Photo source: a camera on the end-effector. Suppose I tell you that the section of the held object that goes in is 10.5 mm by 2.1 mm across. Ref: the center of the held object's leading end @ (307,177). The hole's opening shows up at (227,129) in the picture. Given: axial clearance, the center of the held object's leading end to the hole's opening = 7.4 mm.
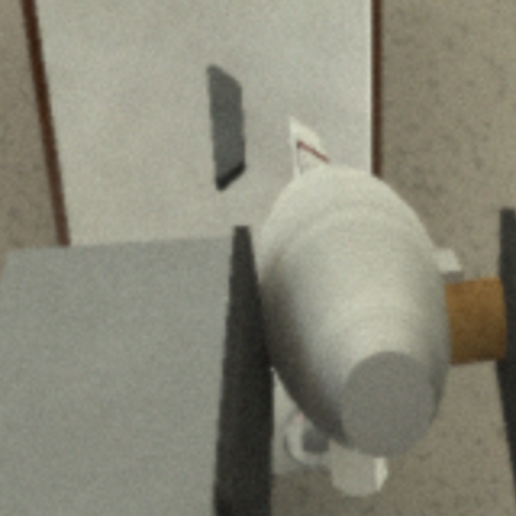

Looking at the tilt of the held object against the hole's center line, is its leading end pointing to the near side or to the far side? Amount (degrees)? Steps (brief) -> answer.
Leading end at (307,177)
30 mm back along its center line: (371,362)
If it were straight, that would be at (359,370)
The difference has a component of 5.5 px to the near side
At about 14.98 px/mm, that's 5.5 / 14.98 = 0.4 mm
Its rear end leans asin(0.4 / 30) = 1° that way, so its leading end points to the far side
Final answer: 1° to the far side
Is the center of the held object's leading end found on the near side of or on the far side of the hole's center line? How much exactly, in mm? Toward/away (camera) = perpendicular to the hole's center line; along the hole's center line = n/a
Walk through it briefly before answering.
Leading end at (307,177), hole at (227,129)
Gap along the axis ≈ 7.4 mm
Pushed straight in, it lands at (298,145)
Its miss has a component of 29.0 px to the far side
Scale that way ≈ 11.39 px/mm
Offset = 29.0 / 11.39 = 2.5 mm
Final answer: 2.5 mm to the far side
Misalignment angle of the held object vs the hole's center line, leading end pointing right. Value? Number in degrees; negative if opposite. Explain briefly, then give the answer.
Leading end at (307,177)
30 mm back along its center line: (371,362)
If it were straight, that would be at (359,370)
The difference has a component of 13.7 px right
At about 17.61 px/mm, that's 13.7 / 17.61 = 0.8 mm
Its rear end leans asin(0.8 / 30) = 2° that way, so its leading end points left
Final answer: -2
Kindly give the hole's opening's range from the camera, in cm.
9.7 cm
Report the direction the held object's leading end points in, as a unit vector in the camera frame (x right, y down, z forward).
[-0.18, -0.48, 0.86]
